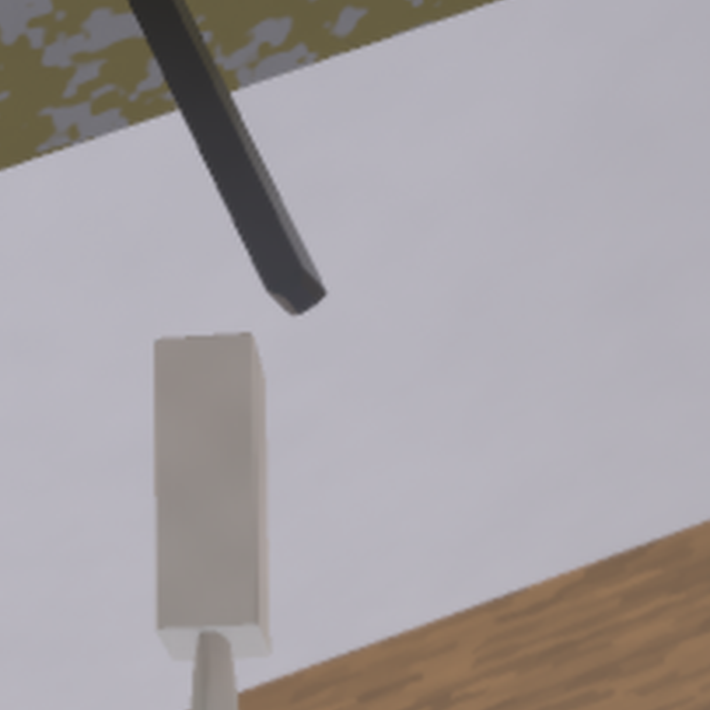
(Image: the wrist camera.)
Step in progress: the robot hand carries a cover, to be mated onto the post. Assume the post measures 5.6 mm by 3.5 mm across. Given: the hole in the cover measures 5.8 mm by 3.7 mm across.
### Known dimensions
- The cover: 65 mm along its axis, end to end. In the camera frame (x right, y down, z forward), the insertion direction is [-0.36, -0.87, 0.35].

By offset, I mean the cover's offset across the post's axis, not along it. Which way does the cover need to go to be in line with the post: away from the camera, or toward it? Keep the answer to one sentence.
It needs to go away from the camera.
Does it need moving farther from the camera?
Yes.
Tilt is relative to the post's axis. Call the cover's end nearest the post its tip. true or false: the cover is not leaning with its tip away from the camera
true
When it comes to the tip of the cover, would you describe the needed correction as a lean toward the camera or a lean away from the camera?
Away
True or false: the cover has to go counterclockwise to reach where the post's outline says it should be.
True.
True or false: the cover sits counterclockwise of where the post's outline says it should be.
False.
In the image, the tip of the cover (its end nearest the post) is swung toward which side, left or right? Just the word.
right
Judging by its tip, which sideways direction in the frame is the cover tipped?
Right
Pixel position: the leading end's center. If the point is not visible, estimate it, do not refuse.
x=210, y=359
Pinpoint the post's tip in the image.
x=301, y=300
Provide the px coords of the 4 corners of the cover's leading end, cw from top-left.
x=152, y=337, x=253, y=330, x=266, y=379, x=171, y=385
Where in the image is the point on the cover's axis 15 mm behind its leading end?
x=213, y=544
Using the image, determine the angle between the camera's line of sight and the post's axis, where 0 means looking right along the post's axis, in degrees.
59
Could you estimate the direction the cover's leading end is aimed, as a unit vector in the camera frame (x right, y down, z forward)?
[-0.01, -0.98, 0.19]
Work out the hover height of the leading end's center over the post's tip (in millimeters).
4.5
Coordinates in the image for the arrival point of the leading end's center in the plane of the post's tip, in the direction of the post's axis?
x=189, y=312
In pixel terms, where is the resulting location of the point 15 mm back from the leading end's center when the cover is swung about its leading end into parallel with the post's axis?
x=283, y=518
